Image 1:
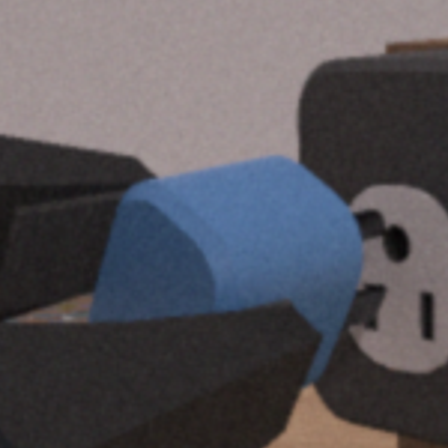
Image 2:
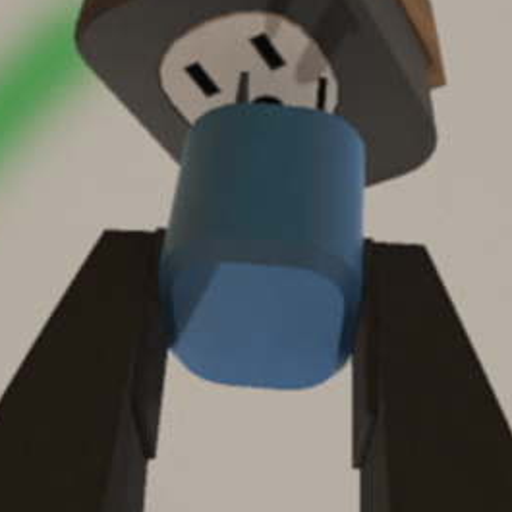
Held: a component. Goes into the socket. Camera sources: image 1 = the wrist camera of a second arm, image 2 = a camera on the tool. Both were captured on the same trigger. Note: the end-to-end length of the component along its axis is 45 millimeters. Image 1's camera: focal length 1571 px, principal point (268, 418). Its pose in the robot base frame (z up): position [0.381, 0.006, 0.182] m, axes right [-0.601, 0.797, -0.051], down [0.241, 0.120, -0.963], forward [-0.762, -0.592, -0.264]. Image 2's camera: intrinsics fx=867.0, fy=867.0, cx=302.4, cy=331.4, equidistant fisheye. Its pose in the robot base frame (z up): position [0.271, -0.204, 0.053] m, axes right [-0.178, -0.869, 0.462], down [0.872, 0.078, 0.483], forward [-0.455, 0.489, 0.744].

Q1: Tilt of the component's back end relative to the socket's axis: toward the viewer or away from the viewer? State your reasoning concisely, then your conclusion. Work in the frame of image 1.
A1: If it were straight, the component would be seen about 46° from end-on
It's seen about 44° from end-on
Its back end leans 46 - 44 = 2° toward the viewer, so its tip points away from the viewer
So: Toward
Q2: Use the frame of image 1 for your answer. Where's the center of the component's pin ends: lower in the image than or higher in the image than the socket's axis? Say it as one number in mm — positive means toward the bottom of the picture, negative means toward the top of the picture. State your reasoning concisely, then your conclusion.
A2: Tip at (364, 252), socket at (397, 280)
Gap along the axis ≈ 3.5 mm
Pushed straight in, it lands at (379, 249)
Its miss has a component of 33.8 px toward the top of the picture
Scale that way ≈ 6.22 px/mm
Offset = 33.8 / 6.22 = 5.4 mm
So: -5.4
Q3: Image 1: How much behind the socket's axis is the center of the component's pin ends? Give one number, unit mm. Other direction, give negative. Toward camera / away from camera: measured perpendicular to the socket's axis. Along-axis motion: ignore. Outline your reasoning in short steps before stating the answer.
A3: Image 1: tip at (364, 252), socket at (397, 280)
Image 2: tip at (282, 109), socket at (250, 86)
Let g be the gap along the axis, d the offset away from image 1's camera, and s the offset downward in image 1
s ≈ -5.4 mm
In image 1 it looks 4.2 mm out along the axis: 0.71 g + 0.7 d + 0.01 s = 4.2
In image 2 it looks 3.7 mm out along the axis: 0.65 g - 0.55 d - 0.52 s = 3.7
Solving: g = 3.5 mm, d = 2.5 mm
So: 2.5
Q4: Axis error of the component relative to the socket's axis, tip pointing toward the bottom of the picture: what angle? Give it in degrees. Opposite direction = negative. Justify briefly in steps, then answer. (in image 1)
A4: Tip at (364, 252)
30 mm back along its center line: (227, 290)
If it were straight, that would be at (220, 282)
The difference has a component of 9.8 px toward the bottom of the picture
At about 6.77 px/mm, that's 9.8 / 6.77 = 1.4 mm
Its back end leans asin(1.4 / 30) = 3° that way, so its tip points toward the top of the picture
So: -3
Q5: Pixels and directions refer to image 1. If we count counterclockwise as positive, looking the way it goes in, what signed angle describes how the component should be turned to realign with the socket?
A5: 30°
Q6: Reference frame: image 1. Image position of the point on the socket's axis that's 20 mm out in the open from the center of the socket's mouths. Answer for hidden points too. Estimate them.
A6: (305, 300)
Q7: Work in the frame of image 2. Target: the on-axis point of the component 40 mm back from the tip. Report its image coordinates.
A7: (260, 301)
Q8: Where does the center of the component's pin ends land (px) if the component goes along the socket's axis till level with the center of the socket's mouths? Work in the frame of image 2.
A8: (282, 96)
